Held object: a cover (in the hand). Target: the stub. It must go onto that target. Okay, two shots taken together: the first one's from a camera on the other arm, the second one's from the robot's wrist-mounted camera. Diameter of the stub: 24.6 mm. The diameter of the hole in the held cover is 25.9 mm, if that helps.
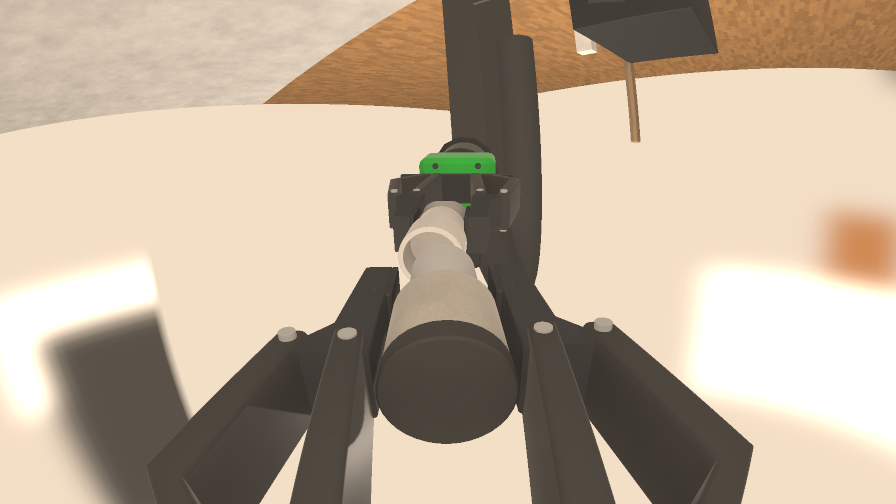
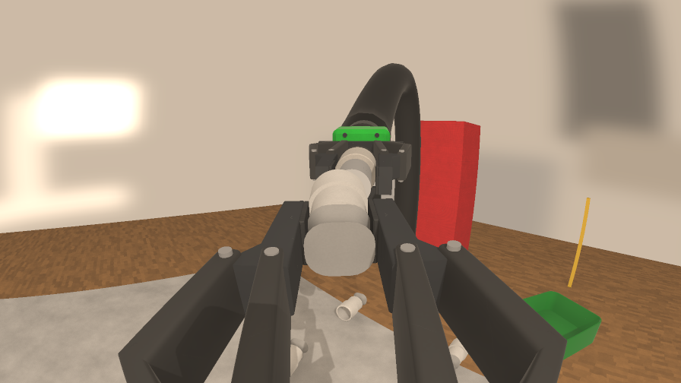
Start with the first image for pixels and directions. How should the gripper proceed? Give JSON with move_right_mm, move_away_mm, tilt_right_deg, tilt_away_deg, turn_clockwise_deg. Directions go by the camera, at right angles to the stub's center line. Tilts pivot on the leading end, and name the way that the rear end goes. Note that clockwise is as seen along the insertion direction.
{"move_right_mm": 5.5, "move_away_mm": -4.2, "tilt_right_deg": -7, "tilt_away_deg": 3, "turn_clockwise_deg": 0}
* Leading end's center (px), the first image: (430, 258)
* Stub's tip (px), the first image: (443, 274)
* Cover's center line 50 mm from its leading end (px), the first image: (443, 224)
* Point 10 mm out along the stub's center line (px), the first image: (443, 264)
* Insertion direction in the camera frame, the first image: [0.03, 0.32, -0.95]
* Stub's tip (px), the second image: (352, 187)
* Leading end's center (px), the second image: (338, 195)
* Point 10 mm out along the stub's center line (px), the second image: (350, 192)
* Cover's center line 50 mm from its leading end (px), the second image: (339, 239)
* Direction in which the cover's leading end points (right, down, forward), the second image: [-0.02, -0.33, 0.94]
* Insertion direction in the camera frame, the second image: [0.10, -0.29, 0.95]
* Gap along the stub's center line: 28 mm
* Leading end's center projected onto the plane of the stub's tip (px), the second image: (343, 181)
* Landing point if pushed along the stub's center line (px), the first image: (429, 284)

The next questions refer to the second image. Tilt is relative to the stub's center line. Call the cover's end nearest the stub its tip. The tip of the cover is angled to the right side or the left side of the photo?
It is angled to the left side.

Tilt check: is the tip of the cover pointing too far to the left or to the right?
left

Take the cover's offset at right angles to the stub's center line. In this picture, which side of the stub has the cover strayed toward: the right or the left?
It has strayed toward the left.

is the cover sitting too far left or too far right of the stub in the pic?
too far left

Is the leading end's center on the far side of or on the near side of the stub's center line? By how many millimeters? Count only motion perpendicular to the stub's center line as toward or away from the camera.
Near side, 2 mm

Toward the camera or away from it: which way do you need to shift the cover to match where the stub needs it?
Away
